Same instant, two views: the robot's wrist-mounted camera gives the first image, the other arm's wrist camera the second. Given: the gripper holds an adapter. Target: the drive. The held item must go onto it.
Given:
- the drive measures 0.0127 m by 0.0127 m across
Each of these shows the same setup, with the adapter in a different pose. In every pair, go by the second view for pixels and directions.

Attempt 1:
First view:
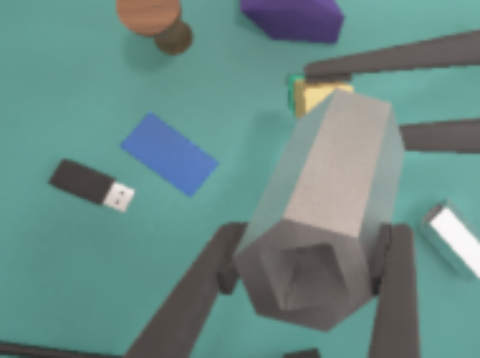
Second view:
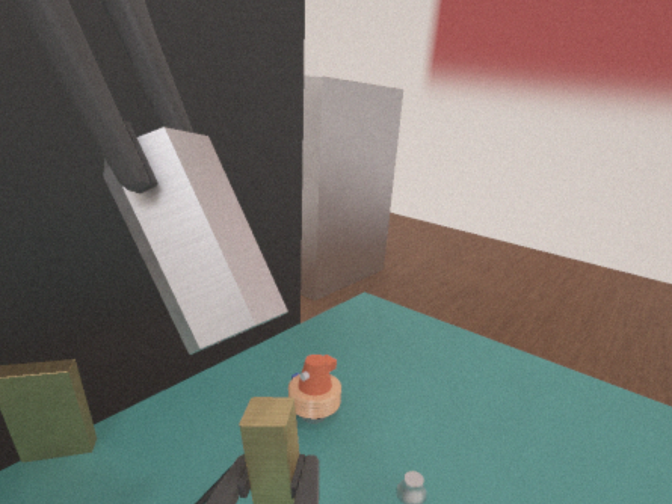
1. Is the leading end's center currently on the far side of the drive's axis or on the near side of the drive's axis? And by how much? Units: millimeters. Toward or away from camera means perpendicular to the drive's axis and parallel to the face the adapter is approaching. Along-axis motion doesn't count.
near side, 1 mm
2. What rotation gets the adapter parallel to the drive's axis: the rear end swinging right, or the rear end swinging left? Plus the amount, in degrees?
right, 16 degrees
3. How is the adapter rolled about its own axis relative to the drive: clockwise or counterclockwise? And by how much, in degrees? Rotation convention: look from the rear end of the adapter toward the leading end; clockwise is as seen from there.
counterclockwise, 12 degrees
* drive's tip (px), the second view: x=267, y=411
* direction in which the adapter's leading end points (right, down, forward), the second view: [0.40, 0.91, 0.09]
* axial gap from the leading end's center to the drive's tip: 26 mm

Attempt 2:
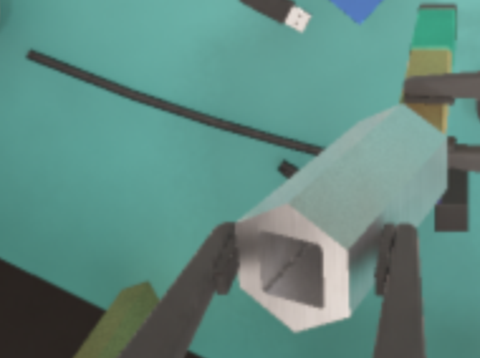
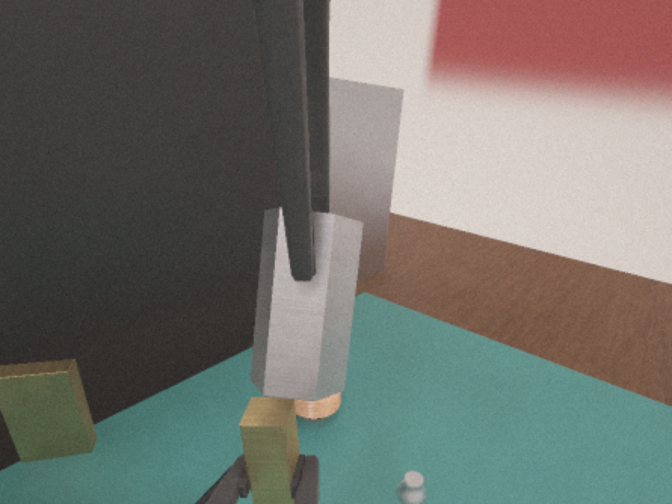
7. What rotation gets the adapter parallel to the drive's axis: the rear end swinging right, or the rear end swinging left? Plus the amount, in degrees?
left, 11 degrees
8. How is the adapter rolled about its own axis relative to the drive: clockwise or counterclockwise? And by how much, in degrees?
0 degrees
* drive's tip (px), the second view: x=267, y=411
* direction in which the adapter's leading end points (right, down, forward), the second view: [-0.12, 0.99, 0.12]
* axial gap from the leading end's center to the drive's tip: 7 mm

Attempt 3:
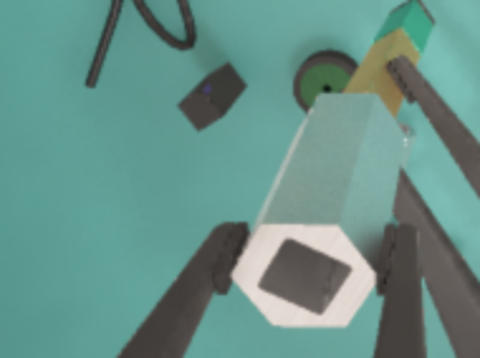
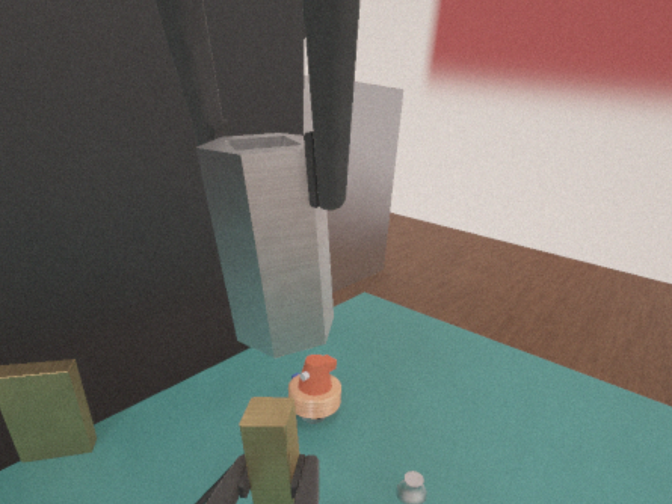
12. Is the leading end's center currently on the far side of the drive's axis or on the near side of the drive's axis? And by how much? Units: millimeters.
far side, 3 mm
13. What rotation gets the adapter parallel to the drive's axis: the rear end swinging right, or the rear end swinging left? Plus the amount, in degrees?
right, 2 degrees
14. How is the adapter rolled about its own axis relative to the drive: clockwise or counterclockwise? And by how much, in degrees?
counterclockwise, 27 degrees
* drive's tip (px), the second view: x=267, y=411
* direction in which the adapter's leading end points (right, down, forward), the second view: [0.00, 0.85, 0.53]
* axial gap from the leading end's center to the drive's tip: 24 mm

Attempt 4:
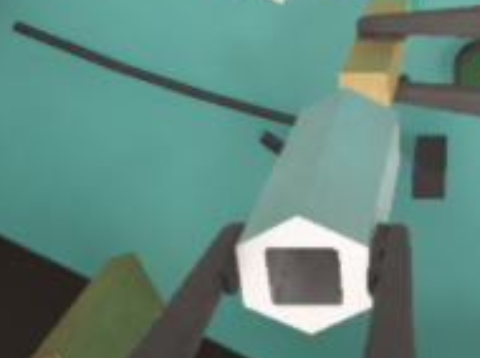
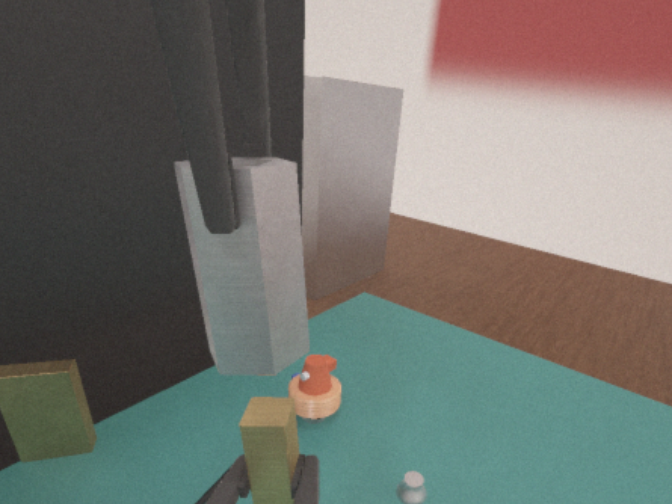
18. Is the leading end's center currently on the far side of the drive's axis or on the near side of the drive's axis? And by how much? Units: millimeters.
0 mm
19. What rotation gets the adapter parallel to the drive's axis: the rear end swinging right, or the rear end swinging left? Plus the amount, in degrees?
0 degrees
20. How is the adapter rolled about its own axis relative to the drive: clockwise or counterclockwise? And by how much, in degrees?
0 degrees
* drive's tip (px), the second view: x=267, y=411
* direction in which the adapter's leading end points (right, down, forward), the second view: [-0.01, 0.90, 0.44]
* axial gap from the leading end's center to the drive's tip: 19 mm

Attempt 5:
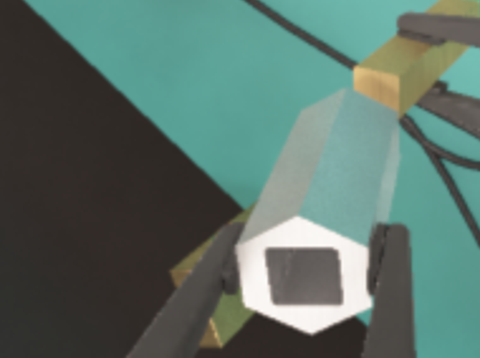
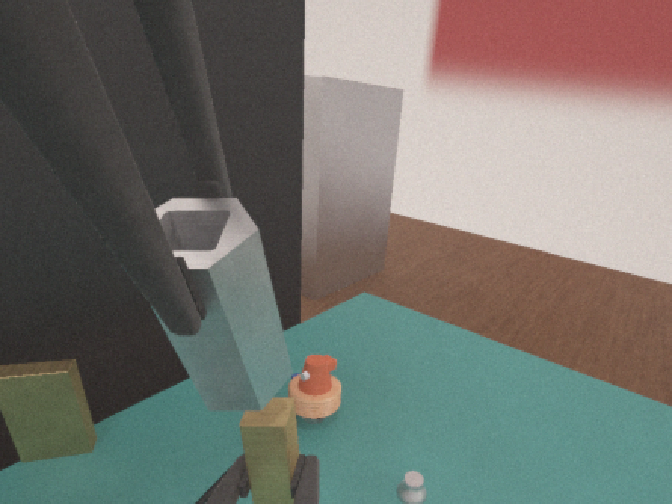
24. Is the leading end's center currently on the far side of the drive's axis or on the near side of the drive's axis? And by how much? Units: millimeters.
far side, 2 mm
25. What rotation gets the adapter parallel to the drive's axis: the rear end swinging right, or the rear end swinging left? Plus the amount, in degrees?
right, 7 degrees
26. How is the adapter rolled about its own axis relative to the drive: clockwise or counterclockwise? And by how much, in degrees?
counterclockwise, 2 degrees
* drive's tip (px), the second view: x=267, y=411
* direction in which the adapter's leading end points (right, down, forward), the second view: [0.00, 0.69, 0.73]
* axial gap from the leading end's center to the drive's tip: 12 mm
